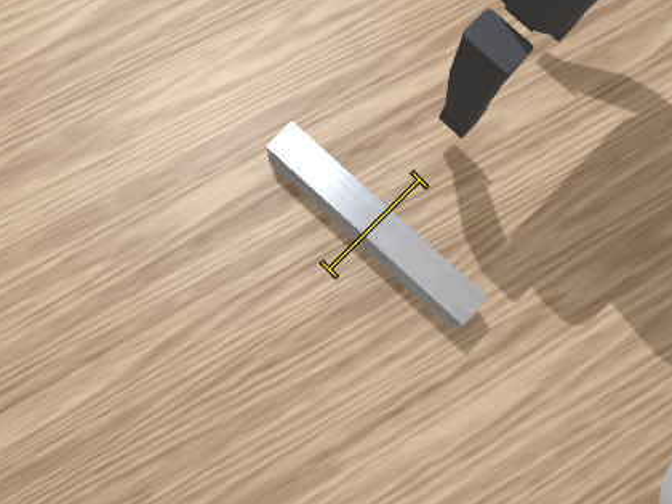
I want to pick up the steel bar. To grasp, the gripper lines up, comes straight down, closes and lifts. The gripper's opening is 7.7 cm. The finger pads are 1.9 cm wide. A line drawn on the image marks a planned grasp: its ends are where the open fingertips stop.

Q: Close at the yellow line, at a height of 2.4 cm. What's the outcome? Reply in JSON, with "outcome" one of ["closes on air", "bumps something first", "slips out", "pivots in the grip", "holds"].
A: {"outcome": "holds"}
